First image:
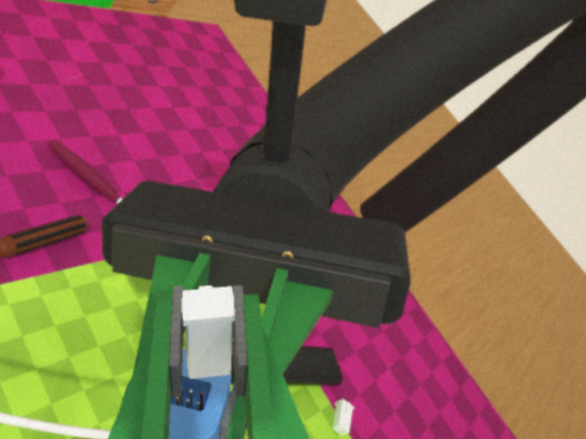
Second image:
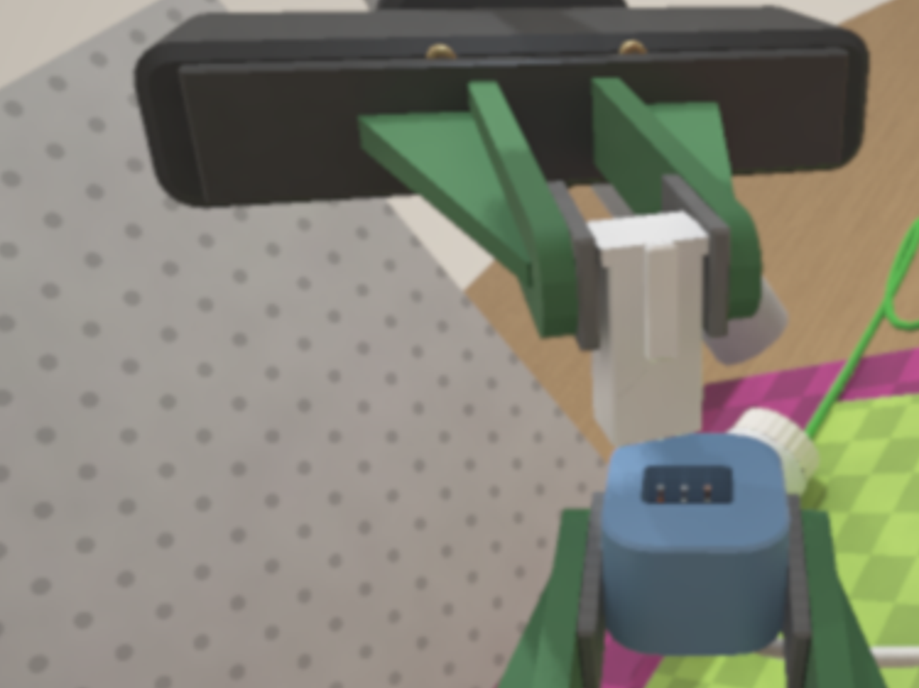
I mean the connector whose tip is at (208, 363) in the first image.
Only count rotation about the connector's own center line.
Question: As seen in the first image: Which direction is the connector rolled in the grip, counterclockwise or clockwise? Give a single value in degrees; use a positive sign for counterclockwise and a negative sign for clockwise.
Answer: 7
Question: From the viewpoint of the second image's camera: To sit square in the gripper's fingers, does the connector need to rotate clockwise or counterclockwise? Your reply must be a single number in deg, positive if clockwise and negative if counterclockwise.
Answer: 7
